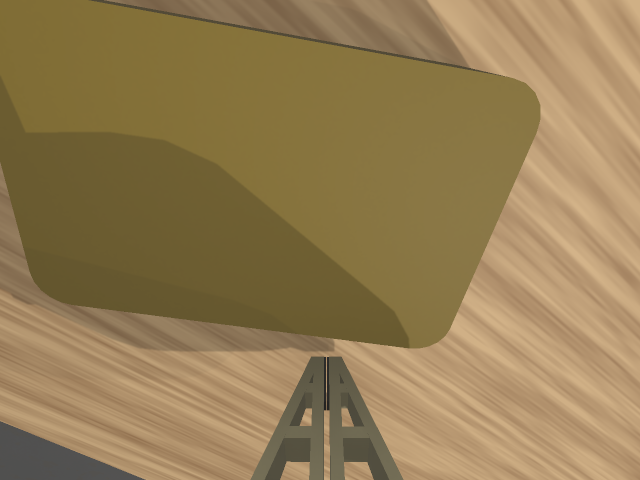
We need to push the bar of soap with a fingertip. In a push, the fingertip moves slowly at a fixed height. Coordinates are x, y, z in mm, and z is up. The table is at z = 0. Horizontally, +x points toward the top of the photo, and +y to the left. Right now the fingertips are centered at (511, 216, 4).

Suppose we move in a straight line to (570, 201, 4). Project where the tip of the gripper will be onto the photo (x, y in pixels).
(393, 180)

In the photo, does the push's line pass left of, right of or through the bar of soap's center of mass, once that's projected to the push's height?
Right of it

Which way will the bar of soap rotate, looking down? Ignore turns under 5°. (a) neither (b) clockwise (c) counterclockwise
c

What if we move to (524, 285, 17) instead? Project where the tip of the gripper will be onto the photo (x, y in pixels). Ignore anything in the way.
(63, 360)

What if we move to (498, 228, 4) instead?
(289, 389)

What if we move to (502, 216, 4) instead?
(326, 379)
